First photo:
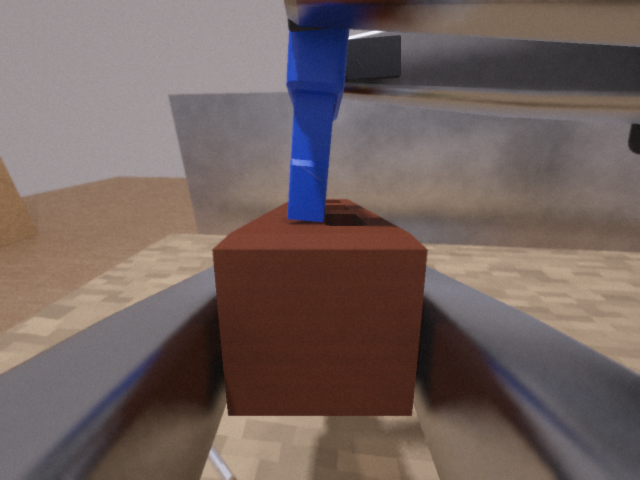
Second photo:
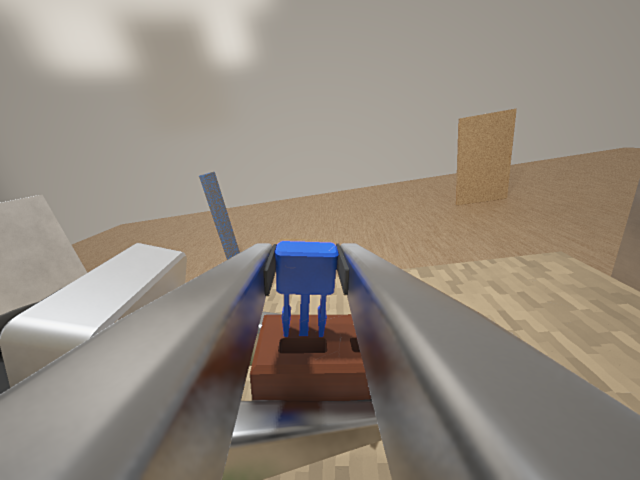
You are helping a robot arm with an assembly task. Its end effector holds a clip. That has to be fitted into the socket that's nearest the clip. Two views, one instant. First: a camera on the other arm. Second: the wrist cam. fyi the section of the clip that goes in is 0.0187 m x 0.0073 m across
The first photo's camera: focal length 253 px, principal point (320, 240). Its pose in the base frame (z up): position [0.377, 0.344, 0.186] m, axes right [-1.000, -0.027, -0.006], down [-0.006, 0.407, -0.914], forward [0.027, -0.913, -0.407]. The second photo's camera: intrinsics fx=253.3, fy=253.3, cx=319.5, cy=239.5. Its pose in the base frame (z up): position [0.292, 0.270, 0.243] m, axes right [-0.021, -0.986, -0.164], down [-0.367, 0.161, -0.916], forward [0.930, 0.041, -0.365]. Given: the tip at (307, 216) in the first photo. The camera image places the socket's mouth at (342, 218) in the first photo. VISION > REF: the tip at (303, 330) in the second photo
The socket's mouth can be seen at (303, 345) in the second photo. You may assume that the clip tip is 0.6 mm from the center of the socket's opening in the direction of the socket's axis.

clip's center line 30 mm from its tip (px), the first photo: (318, 71)
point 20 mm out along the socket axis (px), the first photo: (344, 125)
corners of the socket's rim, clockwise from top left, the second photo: (279, 338), (326, 337), (327, 352), (277, 353)
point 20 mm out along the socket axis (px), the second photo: (303, 304)
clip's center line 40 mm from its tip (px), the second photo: (307, 250)
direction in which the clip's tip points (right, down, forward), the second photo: [-0.06, 0.90, 0.44]
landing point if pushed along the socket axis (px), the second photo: (303, 331)
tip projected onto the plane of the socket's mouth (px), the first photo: (307, 218)

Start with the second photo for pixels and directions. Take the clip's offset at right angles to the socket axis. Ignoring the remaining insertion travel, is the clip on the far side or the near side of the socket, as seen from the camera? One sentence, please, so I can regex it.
It is on the far side.

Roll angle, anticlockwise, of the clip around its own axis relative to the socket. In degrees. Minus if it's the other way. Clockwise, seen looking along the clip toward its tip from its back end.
0

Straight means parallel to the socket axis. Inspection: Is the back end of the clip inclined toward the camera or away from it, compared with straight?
The back end is inclined 5° toward the camera.

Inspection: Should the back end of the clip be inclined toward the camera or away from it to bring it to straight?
The back end should be inclined 5° away from the camera.

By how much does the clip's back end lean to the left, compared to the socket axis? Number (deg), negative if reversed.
-1

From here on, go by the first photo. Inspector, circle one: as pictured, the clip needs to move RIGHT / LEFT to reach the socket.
Right
